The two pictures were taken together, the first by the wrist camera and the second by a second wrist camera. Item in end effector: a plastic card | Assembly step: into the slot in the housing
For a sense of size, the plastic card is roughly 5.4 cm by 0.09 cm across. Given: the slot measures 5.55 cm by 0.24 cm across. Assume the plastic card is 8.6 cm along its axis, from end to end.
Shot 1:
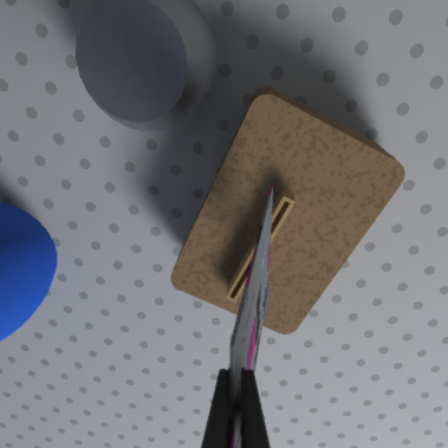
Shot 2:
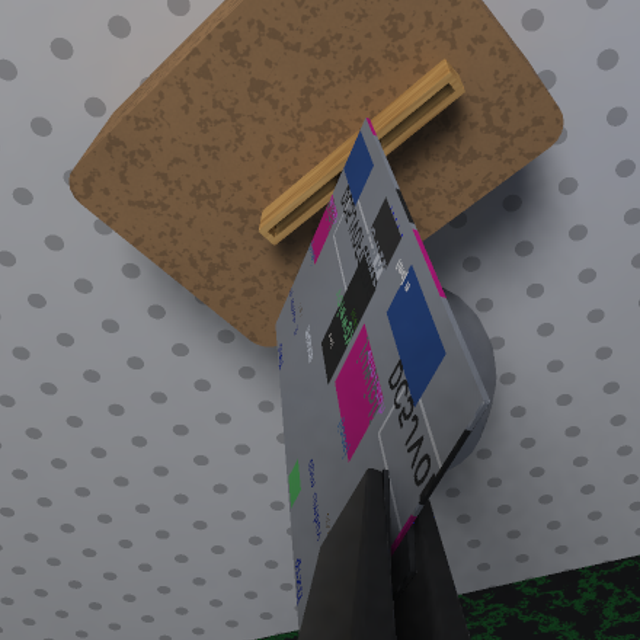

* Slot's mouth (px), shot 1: (257, 253)
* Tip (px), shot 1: (268, 247)
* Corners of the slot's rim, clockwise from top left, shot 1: (285, 200), (290, 203), (233, 298), (229, 297)
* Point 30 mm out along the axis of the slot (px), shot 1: (256, 288)
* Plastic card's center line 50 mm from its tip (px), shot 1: (252, 327)
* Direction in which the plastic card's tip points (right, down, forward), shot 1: [0.18, -0.53, 0.83]
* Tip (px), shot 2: (319, 228)
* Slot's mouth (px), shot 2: (356, 164)
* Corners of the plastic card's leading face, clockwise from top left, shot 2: (362, 123), (366, 124), (281, 320), (277, 319)
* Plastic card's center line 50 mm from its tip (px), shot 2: (347, 374)
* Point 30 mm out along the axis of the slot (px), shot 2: (358, 229)
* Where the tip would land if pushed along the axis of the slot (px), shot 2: (321, 197)
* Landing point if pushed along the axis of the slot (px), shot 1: (268, 232)

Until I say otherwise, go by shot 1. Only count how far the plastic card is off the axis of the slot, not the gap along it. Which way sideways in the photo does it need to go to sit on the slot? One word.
left

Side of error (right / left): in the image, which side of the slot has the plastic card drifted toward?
Right

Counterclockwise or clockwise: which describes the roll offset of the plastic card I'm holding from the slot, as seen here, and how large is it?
Counterclockwise, 25°.

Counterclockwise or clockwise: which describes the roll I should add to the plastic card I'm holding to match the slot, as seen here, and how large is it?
Clockwise, 25°.

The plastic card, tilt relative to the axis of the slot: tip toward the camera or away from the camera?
Toward

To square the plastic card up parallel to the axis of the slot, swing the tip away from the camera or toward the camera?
Away

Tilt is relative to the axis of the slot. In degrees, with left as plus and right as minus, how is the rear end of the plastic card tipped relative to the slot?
+6°

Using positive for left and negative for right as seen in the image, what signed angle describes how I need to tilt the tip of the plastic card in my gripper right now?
6°

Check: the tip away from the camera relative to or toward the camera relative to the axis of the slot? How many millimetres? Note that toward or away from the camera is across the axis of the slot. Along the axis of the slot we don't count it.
Toward, 10.7 mm

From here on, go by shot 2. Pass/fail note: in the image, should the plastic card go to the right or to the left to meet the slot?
To the right
